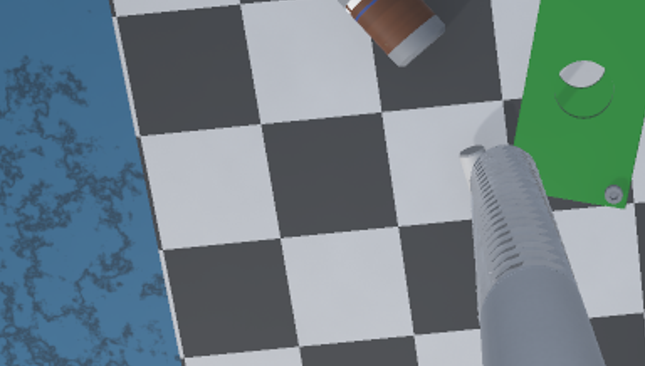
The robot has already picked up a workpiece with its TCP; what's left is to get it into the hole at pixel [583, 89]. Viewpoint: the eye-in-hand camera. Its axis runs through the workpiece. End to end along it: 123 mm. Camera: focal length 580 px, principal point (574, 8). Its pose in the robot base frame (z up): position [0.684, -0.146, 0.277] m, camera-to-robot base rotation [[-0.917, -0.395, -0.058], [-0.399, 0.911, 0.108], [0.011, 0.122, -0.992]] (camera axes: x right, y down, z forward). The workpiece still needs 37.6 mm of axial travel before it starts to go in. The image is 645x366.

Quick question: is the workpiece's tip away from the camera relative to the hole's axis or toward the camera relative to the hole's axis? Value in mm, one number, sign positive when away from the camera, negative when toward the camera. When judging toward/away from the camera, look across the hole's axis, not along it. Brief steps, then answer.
Tip at (503, 175), hole at (583, 89)
Gap along the axis ≈ 37.6 mm
Pushed straight in, it lands at (515, 132)
Its miss has a component of 49.5 px away from the camera
Scale that way ≈ 2.71 px/mm
Offset = 49.5 / 2.71 = 18.3 mm
Final answer: +18.3

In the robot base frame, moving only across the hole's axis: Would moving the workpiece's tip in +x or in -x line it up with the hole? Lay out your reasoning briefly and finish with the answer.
Move right ≈ 22.8 mm, along [-0.95, -0.30, 0.00]
Move away from the camera ≈ -18.2 mm, along [-0.30, 0.95, 0.00]
x: 22.8 × -0.95 + -18.2 × -0.3 = -16.2 mm
Final answer: -x

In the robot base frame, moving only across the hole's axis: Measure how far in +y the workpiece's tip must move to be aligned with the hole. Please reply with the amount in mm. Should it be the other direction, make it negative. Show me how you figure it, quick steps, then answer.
Move right ≈ 22.8 mm, along [-0.95, -0.30, 0.00]
Move away from the camera ≈ -18.2 mm, along [-0.30, 0.95, 0.00]
y: 22.8 × -0.3 + -18.2 × 0.95 = -24.1 mm
Final answer: -24.1

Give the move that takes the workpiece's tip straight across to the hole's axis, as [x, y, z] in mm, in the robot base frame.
[-16.3, -24.2, 0.0]

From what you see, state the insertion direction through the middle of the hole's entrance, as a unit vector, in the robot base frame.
[0.00, 0.00, -1.00]

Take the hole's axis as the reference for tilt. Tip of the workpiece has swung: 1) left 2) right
1

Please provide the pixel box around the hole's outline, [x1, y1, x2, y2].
[554, 60, 613, 118]

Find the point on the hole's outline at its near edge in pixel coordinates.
(587, 60)

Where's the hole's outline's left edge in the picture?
(554, 86)

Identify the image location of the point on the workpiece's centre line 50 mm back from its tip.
(523, 271)

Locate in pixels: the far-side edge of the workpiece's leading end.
(500, 204)

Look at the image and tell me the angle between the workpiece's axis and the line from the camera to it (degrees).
24°

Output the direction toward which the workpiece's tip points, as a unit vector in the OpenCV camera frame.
[-0.20, -0.12, 0.97]

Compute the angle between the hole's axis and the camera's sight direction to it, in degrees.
15°

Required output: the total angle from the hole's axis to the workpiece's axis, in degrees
11°
